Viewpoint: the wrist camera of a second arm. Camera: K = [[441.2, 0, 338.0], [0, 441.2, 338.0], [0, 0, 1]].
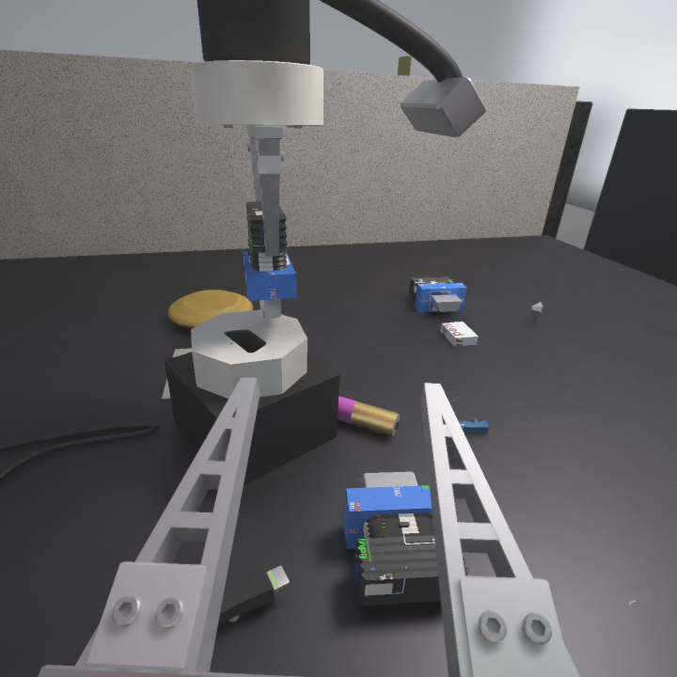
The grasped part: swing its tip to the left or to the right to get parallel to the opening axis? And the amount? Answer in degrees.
left, 1 degree

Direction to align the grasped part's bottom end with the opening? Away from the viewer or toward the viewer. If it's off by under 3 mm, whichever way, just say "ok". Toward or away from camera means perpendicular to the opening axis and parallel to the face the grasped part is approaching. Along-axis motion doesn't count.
toward
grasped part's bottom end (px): [270, 311]
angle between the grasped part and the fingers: 0 degrees
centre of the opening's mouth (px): [246, 339]
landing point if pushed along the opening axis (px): [270, 321]
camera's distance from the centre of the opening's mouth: 30.0 cm

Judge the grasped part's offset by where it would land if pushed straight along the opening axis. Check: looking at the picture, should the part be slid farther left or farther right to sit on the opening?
Farther left
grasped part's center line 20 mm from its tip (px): [269, 284]

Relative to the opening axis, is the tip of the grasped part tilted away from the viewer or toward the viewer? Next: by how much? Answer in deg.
toward, 2 degrees

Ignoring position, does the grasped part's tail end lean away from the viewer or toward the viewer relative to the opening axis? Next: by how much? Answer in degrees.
away, 2 degrees

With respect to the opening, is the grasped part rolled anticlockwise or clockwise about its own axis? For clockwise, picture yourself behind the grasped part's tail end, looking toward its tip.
clockwise

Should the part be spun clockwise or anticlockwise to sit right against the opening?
anticlockwise
